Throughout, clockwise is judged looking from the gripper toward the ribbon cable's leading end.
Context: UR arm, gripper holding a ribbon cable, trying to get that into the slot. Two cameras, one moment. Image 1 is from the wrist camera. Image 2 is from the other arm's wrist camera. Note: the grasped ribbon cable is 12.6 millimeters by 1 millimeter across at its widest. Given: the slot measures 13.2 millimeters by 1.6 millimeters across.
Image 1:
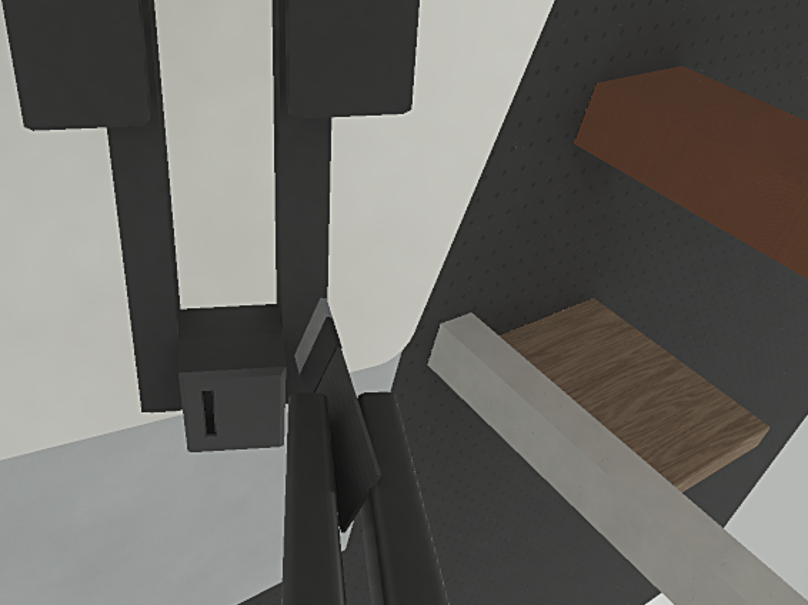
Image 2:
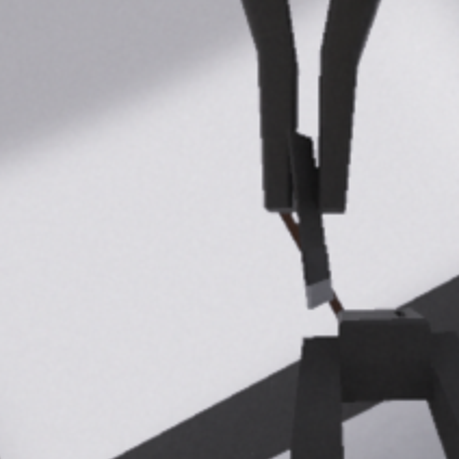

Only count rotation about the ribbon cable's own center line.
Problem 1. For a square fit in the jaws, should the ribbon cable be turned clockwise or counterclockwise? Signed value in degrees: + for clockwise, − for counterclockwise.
-17
